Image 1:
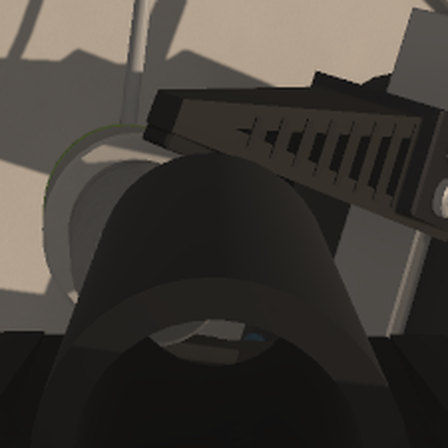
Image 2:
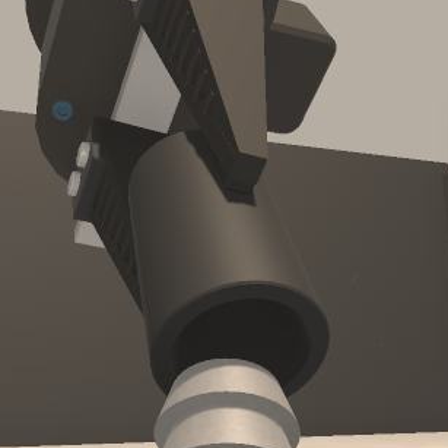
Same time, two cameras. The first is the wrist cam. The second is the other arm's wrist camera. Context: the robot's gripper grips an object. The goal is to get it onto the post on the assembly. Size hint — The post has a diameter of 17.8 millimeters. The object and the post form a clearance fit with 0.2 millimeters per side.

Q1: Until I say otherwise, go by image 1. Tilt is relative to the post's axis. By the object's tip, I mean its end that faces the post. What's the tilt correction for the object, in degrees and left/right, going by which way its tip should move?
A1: 8° left
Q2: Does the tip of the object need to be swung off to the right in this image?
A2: No.
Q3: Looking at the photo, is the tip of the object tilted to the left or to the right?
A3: To the right.
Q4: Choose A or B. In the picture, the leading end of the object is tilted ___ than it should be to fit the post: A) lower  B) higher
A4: B
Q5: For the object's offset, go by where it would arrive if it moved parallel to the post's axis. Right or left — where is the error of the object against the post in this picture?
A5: Right
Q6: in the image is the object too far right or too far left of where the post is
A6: too far right
